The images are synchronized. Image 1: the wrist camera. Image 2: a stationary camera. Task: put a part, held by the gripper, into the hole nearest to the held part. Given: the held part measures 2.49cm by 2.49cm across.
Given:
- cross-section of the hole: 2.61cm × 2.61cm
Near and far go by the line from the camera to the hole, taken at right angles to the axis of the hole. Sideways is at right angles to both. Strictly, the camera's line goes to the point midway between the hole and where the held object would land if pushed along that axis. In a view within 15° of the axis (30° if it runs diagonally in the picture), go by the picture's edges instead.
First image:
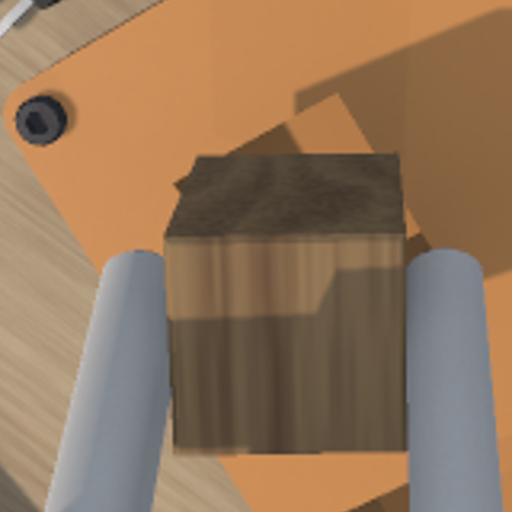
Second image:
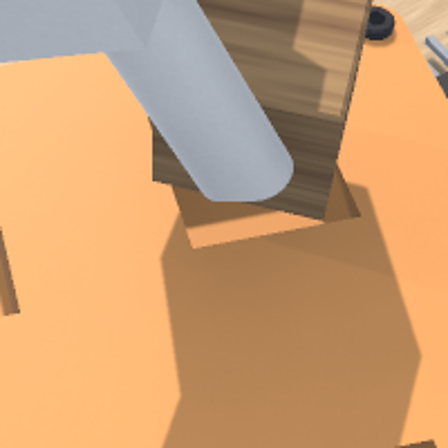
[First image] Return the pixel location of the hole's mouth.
(304, 220)
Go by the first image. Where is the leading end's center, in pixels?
(300, 246)
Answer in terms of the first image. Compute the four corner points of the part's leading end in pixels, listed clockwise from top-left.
(203, 158), (393, 155), (394, 331), (210, 334)
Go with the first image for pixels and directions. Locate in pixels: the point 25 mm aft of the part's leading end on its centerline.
(288, 343)
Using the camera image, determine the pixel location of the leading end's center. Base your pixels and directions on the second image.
(255, 133)
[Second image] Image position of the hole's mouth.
(250, 164)
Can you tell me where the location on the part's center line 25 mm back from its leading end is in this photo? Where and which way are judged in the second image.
(266, 30)
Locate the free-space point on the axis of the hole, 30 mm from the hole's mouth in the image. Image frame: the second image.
(271, 29)
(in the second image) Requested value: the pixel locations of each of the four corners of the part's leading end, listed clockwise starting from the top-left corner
(197, 55), (350, 87), (319, 218), (158, 180)
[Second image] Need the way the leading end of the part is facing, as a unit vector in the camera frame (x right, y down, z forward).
[0.07, 0.57, 0.82]
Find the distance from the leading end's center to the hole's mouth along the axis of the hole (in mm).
8.9 mm
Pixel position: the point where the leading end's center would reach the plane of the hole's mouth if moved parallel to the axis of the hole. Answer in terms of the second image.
(250, 170)
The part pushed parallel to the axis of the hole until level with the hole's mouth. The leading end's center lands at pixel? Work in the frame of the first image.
(312, 219)
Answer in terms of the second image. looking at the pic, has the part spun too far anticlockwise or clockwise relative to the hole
clockwise
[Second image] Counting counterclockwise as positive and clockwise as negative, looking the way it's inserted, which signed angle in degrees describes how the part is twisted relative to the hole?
-30°
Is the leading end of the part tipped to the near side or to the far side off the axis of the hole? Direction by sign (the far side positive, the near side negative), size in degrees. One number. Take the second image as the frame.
+7
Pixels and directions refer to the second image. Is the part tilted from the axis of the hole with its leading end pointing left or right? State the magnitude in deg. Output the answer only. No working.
right, 1 degree
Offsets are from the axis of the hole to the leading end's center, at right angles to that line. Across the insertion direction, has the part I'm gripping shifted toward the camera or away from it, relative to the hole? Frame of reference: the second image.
It has shifted toward the camera.
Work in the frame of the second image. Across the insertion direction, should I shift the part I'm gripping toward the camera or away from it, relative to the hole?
I should shift it away from the camera.
